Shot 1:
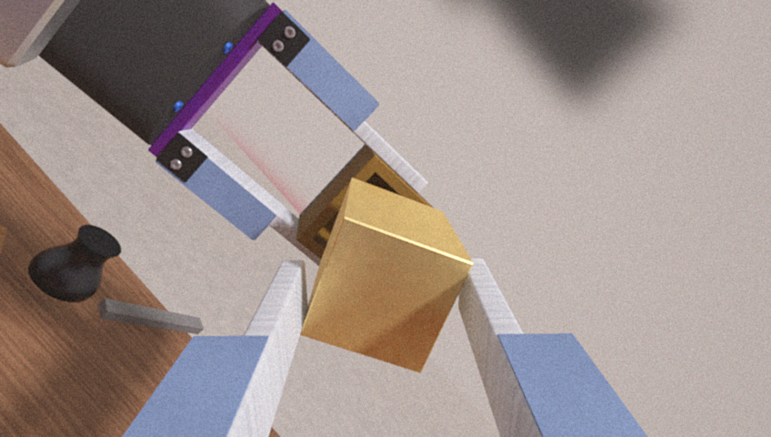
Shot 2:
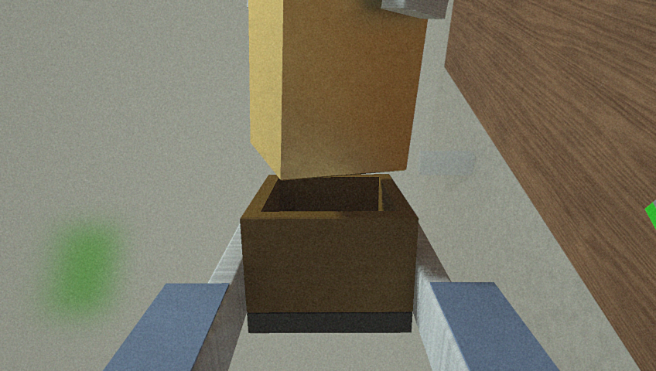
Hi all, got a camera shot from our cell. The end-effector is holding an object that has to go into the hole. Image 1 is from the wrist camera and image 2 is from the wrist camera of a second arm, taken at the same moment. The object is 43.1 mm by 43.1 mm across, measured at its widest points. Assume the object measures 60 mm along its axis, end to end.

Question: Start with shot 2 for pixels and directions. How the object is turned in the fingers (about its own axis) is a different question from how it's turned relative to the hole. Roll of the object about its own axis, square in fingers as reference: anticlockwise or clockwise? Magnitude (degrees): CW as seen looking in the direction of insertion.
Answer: Clockwise, 22 degrees

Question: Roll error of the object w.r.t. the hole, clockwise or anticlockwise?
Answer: Anticlockwise

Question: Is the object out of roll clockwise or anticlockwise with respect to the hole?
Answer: Anticlockwise

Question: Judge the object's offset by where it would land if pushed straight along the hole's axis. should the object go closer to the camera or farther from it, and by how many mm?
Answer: farther from the camera, 2.4 mm

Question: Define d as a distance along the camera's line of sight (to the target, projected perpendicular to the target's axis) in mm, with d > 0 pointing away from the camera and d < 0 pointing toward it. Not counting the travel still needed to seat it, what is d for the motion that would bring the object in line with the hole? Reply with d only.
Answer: 2.4

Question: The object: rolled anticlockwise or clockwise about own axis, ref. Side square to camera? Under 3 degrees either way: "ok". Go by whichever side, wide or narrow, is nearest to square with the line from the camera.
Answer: Anticlockwise

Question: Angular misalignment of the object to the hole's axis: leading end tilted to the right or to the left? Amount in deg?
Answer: Left, 4 degrees

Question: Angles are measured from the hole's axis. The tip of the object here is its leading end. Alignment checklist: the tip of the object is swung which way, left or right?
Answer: left

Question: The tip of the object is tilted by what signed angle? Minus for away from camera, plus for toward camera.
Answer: -5°

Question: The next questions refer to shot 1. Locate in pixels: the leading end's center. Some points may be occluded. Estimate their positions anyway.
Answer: (380, 237)

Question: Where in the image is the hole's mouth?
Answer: (376, 234)

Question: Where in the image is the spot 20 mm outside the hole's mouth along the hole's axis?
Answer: (382, 249)

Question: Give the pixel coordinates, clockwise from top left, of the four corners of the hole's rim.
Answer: (375, 171), (438, 230), (377, 291), (312, 238)

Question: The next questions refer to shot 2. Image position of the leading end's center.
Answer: (322, 156)

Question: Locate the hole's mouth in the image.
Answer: (328, 191)

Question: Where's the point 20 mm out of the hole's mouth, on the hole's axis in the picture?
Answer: (328, 138)

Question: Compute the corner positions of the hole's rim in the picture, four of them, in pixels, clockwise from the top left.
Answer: (278, 177), (379, 176), (397, 210), (260, 211)

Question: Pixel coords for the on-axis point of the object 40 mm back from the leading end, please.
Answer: (329, 37)

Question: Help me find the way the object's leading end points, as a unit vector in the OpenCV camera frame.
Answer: [-0.06, 0.93, 0.35]

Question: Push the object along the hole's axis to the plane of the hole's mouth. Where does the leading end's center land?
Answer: (322, 193)

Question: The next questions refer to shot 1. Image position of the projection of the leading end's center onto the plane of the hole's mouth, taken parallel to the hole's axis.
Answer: (376, 227)
